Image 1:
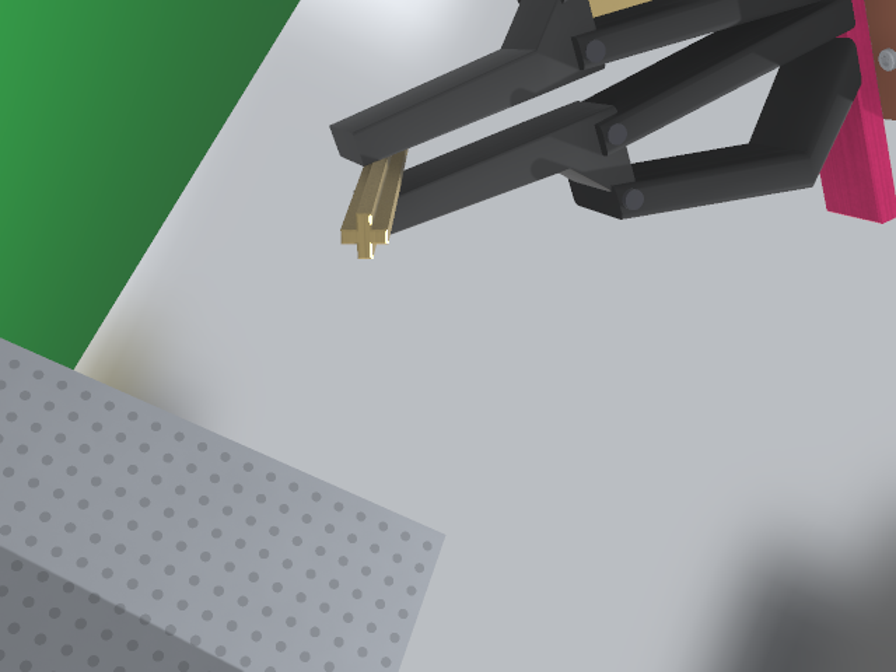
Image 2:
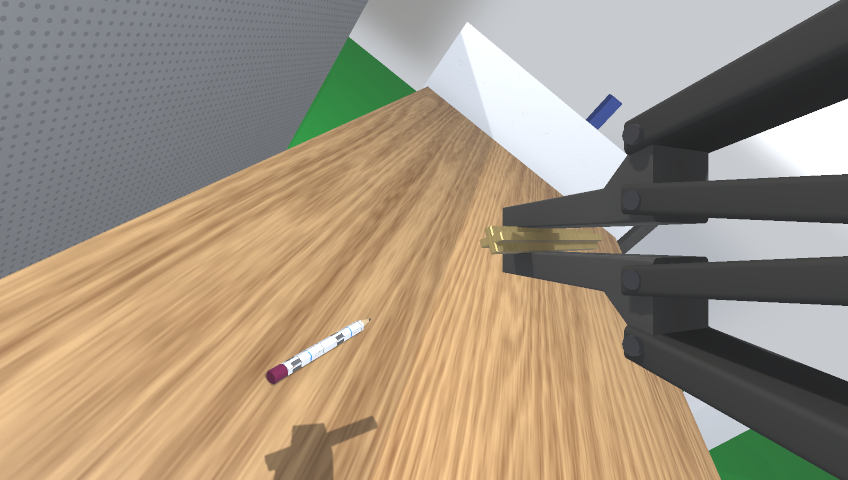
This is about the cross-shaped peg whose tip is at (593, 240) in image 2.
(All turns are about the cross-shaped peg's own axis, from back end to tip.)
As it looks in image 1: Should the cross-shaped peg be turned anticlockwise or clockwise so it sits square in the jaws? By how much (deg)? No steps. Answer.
18° anticlockwise

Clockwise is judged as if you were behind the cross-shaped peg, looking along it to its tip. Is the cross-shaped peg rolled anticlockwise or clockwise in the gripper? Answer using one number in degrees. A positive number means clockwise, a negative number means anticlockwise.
-18

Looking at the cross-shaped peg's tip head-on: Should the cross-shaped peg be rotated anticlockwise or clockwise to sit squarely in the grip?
anticlockwise
